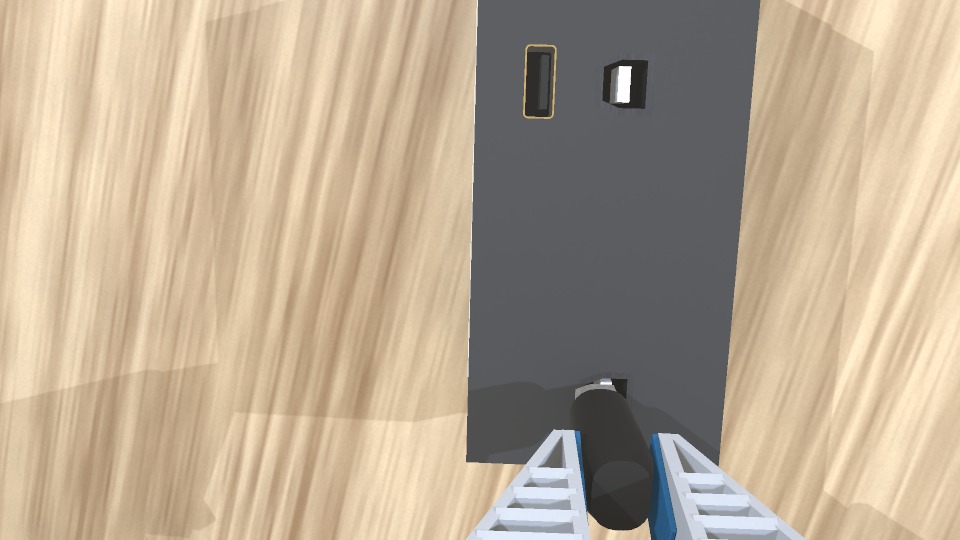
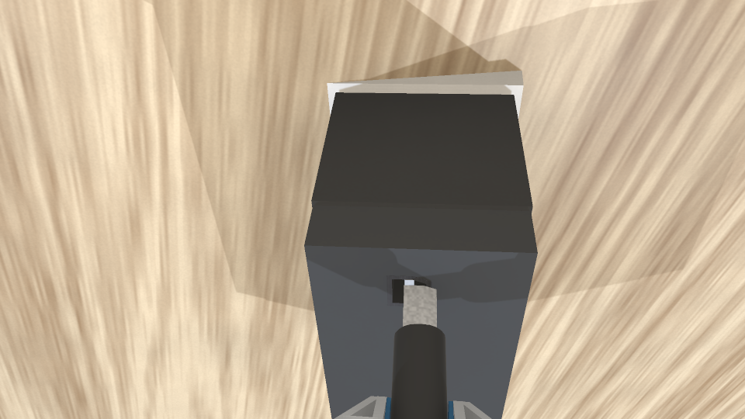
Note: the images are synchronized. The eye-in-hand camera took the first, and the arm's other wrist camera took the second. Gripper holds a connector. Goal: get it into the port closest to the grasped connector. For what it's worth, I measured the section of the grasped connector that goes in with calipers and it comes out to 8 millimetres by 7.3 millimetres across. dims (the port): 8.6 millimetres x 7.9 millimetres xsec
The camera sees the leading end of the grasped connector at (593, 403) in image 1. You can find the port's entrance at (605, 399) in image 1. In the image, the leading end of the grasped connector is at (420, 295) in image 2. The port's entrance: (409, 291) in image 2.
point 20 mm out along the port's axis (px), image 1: (619, 439)
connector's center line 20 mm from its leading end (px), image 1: (604, 440)
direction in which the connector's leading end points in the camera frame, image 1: [0.05, -0.14, 0.99]
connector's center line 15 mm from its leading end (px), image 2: (419, 352)
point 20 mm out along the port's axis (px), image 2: (405, 366)
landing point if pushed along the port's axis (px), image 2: (420, 290)
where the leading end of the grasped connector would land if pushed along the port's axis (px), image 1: (592, 401)
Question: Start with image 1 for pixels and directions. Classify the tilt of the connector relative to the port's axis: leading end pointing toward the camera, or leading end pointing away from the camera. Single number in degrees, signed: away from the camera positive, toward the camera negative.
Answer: +2.5
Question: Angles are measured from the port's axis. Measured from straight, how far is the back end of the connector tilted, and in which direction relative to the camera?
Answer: 2.5°, toward the camera
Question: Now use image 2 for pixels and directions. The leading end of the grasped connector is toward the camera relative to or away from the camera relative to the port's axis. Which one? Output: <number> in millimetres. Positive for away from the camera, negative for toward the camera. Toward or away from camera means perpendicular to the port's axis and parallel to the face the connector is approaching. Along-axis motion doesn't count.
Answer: -0.5
